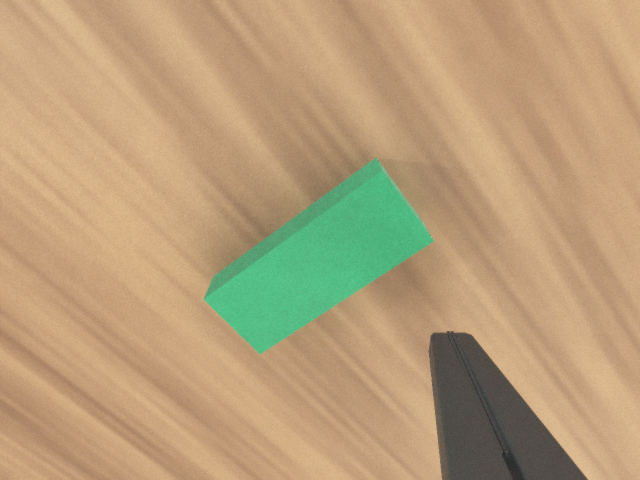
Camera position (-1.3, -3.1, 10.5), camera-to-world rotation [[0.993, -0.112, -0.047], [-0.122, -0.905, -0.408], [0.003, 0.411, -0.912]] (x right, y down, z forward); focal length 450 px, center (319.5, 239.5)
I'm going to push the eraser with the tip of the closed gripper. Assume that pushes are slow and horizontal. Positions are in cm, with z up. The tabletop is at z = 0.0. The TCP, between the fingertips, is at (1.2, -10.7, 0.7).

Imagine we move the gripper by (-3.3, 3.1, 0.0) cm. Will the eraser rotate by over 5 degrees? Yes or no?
Yes

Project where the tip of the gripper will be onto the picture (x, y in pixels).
(310, 248)

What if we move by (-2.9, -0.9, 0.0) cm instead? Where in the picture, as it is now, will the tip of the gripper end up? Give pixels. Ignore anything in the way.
(343, 376)

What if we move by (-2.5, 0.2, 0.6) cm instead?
(354, 359)

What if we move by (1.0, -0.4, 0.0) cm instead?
(486, 349)

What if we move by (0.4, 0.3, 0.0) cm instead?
(465, 330)
